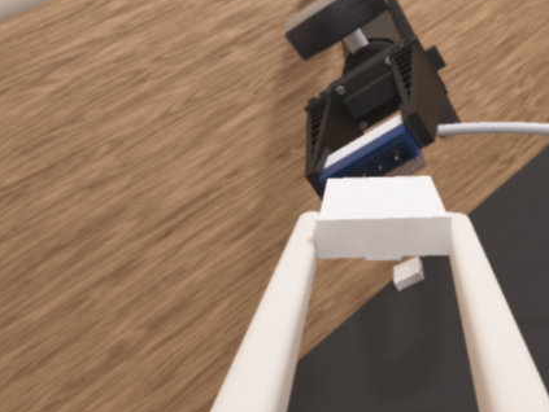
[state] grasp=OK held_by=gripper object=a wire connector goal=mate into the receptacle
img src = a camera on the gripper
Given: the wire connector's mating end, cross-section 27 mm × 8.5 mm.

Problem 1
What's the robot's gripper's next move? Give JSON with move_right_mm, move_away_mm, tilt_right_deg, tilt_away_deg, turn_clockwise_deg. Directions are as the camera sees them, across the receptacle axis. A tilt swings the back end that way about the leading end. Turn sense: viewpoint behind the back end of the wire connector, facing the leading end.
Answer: {"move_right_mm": -2.4, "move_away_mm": 2.5, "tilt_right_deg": -3, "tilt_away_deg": 2, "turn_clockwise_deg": -31}
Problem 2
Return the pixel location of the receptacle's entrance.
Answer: (372, 173)
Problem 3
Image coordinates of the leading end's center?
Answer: (379, 192)
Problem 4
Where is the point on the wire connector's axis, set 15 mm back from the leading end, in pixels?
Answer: (381, 215)
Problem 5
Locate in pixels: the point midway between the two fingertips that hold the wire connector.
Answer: (383, 219)
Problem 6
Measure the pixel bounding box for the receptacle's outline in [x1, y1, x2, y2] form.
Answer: [328, 140, 416, 205]
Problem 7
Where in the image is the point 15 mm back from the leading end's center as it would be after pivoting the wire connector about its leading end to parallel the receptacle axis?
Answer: (378, 216)
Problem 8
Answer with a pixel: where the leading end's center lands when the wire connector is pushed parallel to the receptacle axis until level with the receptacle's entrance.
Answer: (380, 166)
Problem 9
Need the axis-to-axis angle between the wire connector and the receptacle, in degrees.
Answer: 3°
